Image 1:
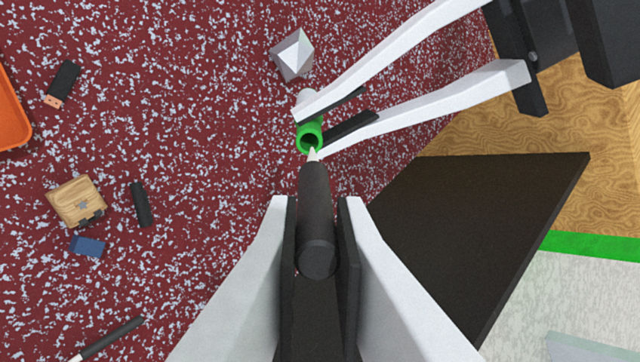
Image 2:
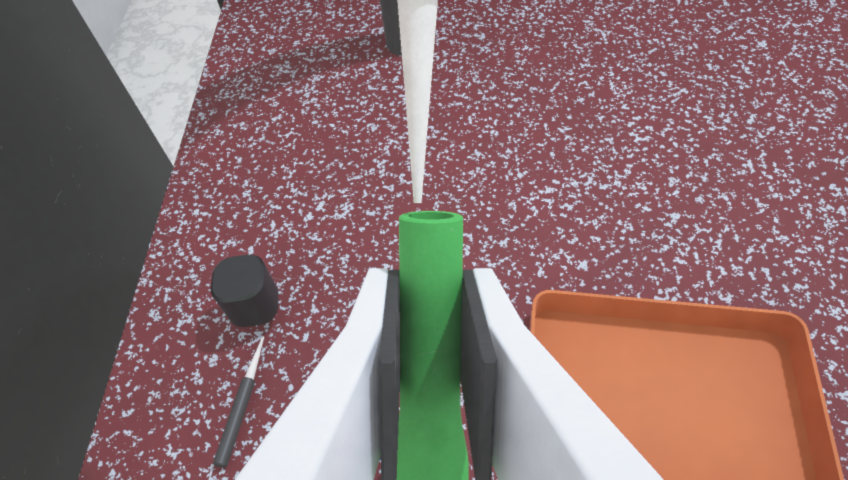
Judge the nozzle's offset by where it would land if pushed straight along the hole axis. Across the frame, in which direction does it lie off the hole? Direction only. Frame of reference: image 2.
left
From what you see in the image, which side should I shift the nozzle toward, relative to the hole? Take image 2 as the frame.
The right
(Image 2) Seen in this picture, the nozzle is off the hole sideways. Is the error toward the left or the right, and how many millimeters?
Toward the left, 2.7 mm
